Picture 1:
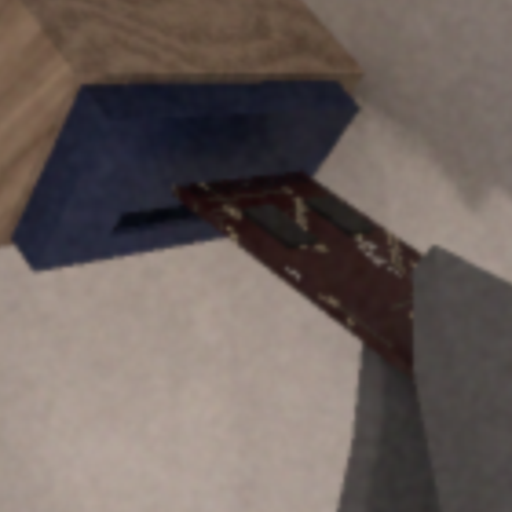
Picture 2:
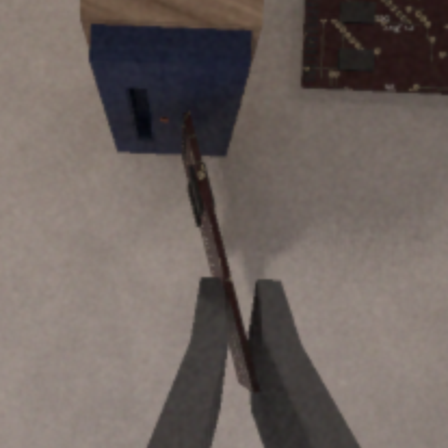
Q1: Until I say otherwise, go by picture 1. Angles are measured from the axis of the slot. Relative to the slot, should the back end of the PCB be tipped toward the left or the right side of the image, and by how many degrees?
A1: Toward the left side, 12 degrees
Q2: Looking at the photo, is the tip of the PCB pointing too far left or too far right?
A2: It's pointing too far left.
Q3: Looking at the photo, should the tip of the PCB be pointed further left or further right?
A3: It should be pointed further right.
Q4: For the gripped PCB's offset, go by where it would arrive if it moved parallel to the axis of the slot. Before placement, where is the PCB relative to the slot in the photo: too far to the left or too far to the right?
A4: It's too far to the right.
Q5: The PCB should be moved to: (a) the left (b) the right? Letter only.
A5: a
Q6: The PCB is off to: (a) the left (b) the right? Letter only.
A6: b
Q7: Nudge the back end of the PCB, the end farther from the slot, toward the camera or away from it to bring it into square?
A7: Away from it
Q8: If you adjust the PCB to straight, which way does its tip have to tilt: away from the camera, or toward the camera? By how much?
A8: Toward the camera, 11 degrees
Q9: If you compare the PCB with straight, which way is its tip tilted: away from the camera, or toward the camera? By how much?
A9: Away from the camera, 11 degrees
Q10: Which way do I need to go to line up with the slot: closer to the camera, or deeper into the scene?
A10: Deeper into the scene.
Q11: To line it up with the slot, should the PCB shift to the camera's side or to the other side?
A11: the other side
